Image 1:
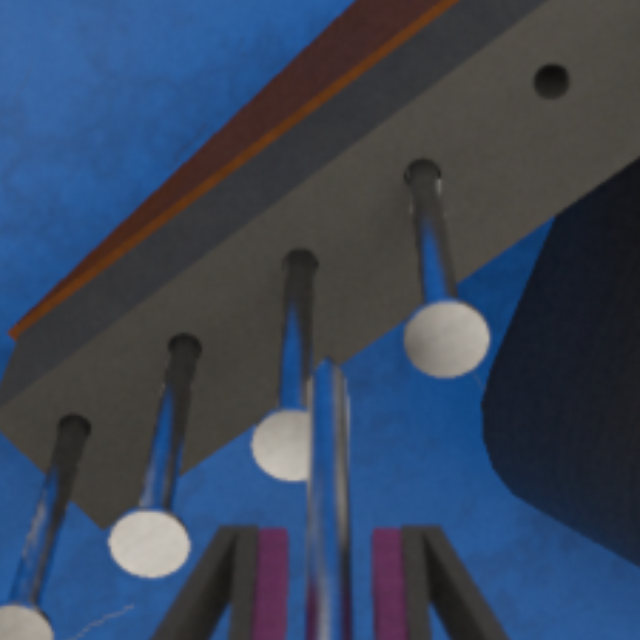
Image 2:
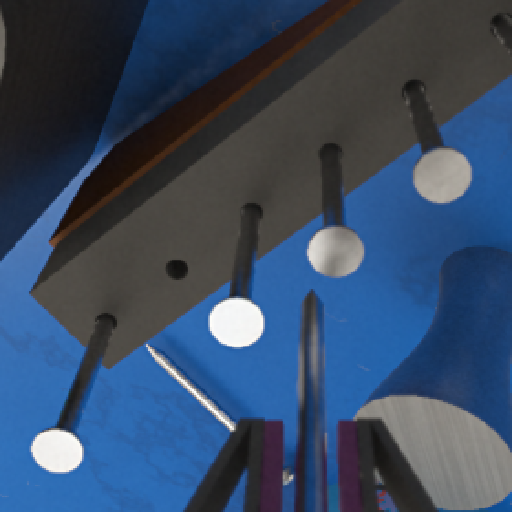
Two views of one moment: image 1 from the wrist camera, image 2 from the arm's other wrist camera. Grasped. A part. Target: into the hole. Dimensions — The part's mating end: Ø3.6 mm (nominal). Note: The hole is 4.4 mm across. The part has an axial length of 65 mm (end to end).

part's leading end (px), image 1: (328, 357)
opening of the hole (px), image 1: (551, 81)
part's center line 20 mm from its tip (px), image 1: (328, 464)
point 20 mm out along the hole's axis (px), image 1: (576, 141)
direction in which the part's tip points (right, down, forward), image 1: [0.00, -0.43, 0.90]
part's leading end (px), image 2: (311, 290)
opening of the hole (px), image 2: (177, 269)
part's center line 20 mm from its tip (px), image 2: (311, 360)
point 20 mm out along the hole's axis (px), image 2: (163, 319)
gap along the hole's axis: 39.0 mm
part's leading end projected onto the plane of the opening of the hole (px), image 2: (311, 195)
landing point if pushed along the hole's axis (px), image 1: (328, 204)
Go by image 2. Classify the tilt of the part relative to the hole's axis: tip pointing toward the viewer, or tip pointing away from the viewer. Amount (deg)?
0.6° toward
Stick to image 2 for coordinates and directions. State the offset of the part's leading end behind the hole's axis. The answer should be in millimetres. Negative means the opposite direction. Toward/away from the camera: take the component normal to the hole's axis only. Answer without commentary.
-19.4
